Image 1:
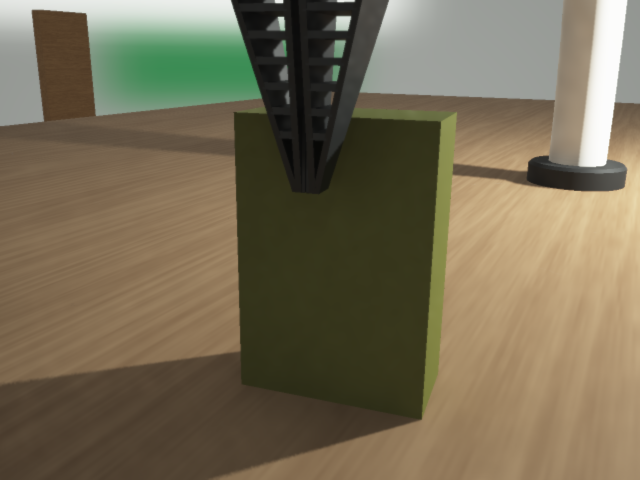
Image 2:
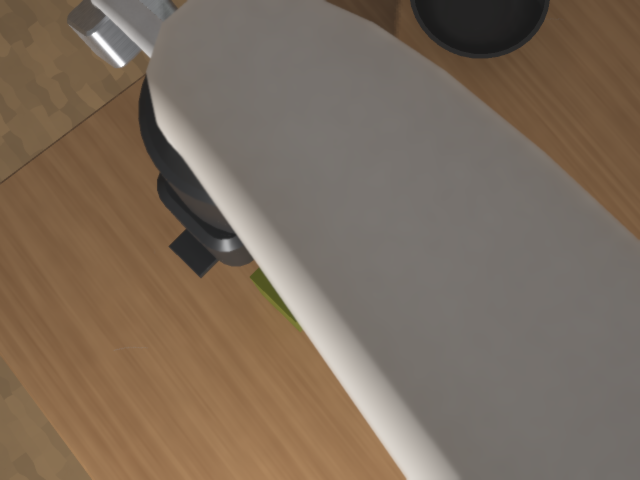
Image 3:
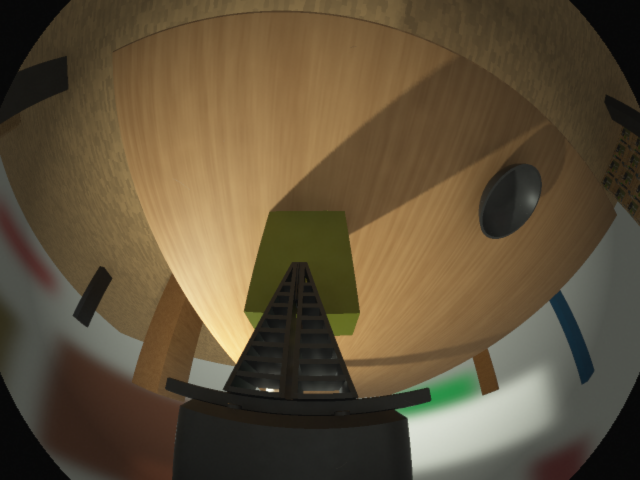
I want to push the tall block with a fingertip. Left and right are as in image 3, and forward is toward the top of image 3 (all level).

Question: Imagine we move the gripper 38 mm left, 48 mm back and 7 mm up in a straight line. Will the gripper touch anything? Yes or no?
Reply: Yes
